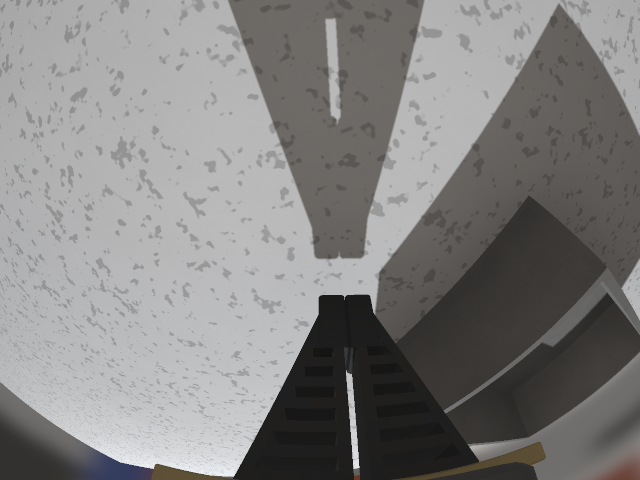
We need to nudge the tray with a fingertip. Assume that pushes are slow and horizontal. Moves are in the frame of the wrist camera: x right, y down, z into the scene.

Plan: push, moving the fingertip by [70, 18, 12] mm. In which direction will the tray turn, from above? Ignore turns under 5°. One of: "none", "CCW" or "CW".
none

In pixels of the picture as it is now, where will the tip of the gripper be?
[481, 332]
